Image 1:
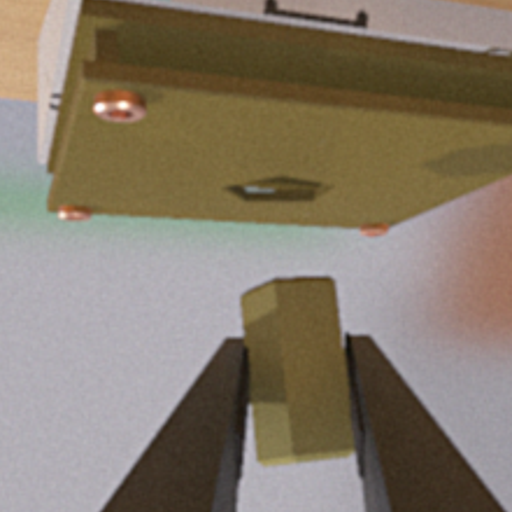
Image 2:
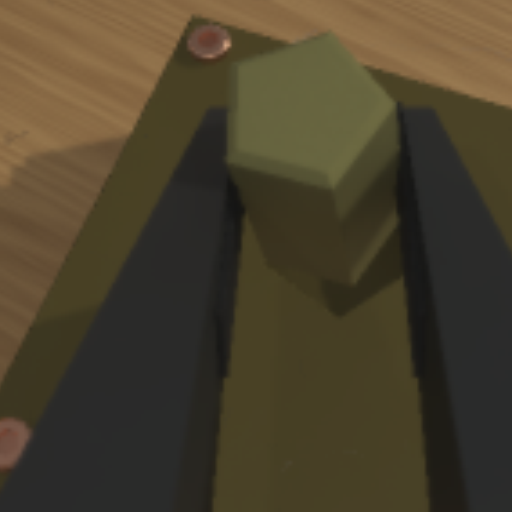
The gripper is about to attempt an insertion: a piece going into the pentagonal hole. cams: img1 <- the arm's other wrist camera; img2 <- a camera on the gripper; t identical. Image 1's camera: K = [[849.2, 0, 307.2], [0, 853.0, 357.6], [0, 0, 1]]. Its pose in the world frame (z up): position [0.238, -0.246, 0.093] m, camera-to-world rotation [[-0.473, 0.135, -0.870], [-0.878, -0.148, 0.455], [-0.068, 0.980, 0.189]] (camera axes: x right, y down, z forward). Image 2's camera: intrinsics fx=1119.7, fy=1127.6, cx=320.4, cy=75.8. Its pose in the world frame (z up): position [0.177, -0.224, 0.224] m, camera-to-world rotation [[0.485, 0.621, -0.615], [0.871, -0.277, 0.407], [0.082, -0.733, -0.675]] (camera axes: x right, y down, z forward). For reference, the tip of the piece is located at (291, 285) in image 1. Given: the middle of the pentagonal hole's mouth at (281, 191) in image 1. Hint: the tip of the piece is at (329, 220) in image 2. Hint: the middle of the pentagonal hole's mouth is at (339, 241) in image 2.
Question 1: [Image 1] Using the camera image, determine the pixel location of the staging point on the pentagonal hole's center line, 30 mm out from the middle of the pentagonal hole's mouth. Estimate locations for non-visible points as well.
(283, 343)

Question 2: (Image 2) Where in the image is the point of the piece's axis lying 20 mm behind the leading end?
(314, 156)

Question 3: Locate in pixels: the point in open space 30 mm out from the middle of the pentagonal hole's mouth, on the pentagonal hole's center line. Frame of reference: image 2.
(343, 138)

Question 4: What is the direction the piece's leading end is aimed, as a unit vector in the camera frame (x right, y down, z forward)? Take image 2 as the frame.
[0.09, 0.48, 0.87]

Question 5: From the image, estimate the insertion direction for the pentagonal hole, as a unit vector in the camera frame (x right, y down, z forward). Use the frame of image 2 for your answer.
[0.00, 0.56, 0.83]

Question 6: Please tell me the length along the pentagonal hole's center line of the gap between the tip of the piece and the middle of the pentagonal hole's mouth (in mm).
19.4 mm

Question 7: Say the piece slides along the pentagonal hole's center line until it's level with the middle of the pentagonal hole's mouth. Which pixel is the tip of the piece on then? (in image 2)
(328, 280)

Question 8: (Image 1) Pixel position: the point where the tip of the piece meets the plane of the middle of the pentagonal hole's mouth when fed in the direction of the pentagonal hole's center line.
(289, 183)

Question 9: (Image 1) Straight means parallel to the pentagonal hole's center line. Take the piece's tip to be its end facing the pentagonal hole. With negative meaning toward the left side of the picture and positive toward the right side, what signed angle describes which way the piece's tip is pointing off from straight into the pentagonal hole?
-5°

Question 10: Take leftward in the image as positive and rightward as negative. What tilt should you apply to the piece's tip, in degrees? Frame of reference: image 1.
-5°

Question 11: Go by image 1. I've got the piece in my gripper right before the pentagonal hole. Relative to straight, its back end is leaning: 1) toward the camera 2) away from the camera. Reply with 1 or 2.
1

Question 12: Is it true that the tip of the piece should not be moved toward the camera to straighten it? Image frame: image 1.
No

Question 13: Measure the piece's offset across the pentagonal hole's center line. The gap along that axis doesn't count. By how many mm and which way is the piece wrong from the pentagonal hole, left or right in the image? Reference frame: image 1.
1.7 mm right

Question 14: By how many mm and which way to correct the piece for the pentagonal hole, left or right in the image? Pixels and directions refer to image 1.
1.7 mm left

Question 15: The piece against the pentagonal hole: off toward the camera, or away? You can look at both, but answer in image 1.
toward the camera

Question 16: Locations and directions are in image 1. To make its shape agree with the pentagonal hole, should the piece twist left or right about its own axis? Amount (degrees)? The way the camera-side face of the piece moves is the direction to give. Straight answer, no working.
Right, 20°

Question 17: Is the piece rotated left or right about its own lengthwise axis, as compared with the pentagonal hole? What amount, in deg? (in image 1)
Left, 20°

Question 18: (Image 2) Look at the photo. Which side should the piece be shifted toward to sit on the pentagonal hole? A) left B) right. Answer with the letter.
B

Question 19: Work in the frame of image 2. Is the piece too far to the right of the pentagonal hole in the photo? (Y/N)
N
